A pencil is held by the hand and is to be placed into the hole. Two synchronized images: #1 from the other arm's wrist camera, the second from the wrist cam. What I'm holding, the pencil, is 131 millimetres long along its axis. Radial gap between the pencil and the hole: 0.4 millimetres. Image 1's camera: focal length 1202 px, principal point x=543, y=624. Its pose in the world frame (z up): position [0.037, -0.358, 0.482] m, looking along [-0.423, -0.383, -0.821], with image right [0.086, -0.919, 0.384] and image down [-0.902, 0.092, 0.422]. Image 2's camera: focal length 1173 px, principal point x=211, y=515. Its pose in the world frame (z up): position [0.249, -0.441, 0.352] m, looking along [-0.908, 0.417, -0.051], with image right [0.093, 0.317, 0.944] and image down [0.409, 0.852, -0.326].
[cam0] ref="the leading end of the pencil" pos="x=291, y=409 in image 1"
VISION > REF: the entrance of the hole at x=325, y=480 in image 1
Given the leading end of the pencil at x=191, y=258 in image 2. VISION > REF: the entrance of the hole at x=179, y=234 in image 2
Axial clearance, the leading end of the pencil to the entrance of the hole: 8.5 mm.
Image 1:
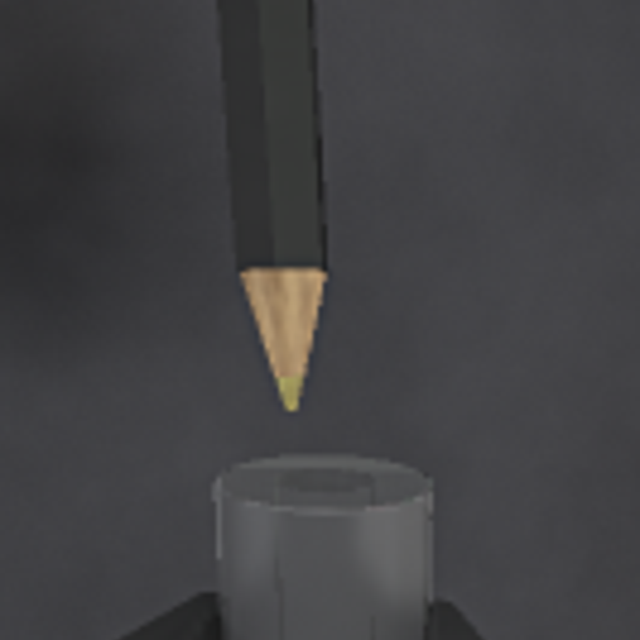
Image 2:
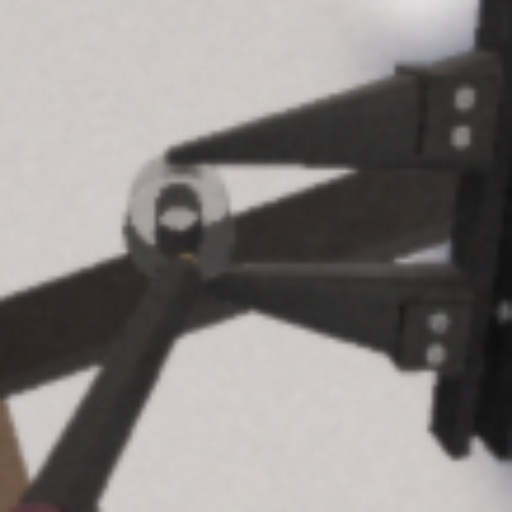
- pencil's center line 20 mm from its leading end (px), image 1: x=279, y=219
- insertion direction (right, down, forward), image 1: [-0.06, 0.93, 0.37]

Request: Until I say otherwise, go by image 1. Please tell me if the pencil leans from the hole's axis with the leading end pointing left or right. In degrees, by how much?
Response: right, 3 degrees

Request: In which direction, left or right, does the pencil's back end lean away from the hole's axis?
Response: left
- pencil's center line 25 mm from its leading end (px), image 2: x=170, y=296

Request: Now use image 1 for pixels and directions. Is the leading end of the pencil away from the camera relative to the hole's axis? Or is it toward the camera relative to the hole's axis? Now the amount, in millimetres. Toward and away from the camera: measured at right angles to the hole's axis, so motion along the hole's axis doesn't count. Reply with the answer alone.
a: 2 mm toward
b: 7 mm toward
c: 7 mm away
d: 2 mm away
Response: a

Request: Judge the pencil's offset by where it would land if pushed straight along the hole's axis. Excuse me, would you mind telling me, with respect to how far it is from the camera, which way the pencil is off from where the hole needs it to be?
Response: Too near the camera
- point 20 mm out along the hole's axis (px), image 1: x=324, y=301
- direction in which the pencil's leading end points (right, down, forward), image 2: [0.14, -0.48, 0.86]
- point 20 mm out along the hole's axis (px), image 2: x=179, y=255
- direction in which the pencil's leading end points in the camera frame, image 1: [0.02, 0.98, 0.21]
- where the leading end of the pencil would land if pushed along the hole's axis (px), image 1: x=292, y=484
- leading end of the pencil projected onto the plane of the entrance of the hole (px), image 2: x=190, y=249

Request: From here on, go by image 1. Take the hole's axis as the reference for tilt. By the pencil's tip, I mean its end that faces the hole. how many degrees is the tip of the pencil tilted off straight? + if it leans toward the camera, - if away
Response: +10°

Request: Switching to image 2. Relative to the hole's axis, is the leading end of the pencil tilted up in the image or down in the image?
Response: up
